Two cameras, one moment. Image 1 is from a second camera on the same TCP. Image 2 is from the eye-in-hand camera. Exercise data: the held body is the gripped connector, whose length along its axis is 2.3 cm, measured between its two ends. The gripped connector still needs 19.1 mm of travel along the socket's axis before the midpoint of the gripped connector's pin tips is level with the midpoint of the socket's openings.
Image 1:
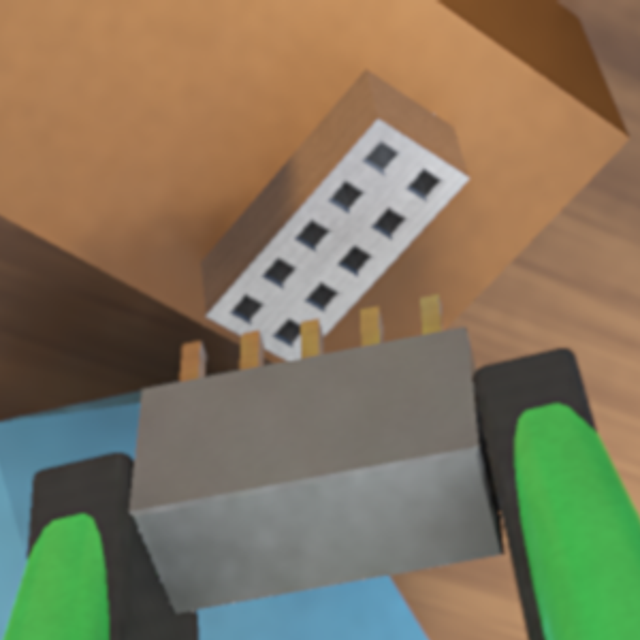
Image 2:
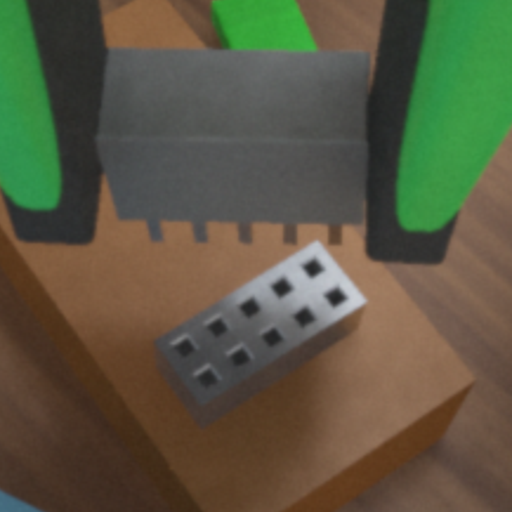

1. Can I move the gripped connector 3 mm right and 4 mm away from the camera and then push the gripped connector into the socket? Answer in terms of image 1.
No. Swing the gripped connector's back end 5.7° right, pivoting on its leading end. Roll it 38.3° counterclockwise, as seen from its back end. Then make that move, and slide it straight in.
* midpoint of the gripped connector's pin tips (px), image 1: [319, 350]
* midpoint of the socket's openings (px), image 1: [335, 248]
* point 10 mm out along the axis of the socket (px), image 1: [348, 313]
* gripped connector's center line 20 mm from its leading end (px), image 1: [320, 510]
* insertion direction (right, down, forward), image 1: [-0.14, -0.68, 0.72]
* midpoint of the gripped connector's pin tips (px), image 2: [247, 218]
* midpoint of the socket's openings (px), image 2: [261, 320]
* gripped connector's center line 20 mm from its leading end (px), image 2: [236, 111]
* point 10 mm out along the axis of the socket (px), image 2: [265, 286]
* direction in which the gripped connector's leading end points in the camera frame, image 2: [0.03, 0.41, 0.91]
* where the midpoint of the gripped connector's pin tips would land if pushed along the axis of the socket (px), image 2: [242, 292]
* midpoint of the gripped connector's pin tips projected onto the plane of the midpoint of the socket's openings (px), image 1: [297, 222]
